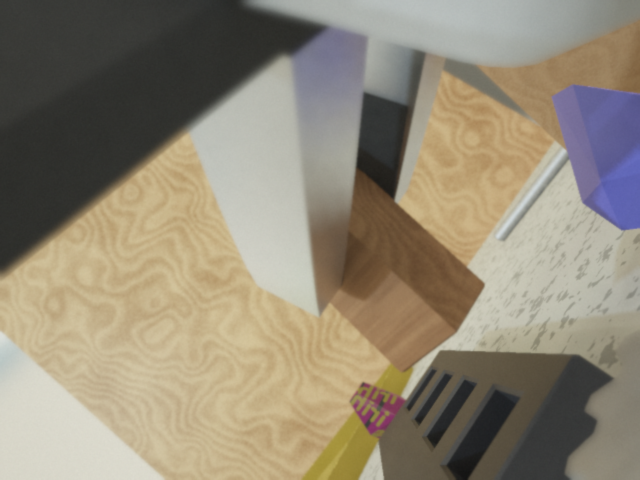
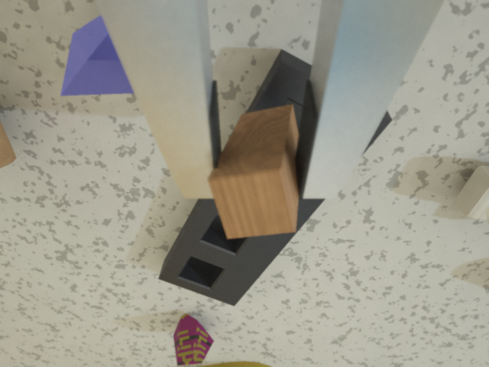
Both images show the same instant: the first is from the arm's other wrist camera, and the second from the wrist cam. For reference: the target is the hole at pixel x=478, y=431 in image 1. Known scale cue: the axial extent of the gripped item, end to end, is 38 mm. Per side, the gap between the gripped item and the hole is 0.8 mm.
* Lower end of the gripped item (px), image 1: (445, 329)
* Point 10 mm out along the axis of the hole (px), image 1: (425, 392)
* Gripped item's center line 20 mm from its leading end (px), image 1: (356, 245)
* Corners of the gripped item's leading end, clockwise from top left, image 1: (435, 326), (484, 287), (457, 332), (405, 371)
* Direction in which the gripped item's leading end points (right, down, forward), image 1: [0.71, 0.68, -0.15]
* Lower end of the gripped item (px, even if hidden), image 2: (272, 132)
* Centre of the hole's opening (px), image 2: (297, 131)
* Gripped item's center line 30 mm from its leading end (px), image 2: (257, 186)
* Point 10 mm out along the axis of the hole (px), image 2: (298, 148)
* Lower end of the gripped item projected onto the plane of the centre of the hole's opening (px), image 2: (272, 111)
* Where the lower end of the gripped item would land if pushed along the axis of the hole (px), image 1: (516, 380)
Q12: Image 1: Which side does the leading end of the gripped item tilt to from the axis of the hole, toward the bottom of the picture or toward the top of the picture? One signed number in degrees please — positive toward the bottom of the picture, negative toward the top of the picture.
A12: +8.3
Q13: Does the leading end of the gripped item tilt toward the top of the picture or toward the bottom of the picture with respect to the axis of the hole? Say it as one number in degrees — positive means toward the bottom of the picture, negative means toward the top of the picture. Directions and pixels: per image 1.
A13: +8.3
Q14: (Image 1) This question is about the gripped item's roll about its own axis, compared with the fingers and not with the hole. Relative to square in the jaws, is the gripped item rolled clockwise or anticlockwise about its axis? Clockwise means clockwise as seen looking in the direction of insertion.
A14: Anticlockwise
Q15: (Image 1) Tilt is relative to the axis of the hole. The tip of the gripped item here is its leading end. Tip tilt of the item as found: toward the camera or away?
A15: As found, the tip is tilted 3.4° away from the camera.
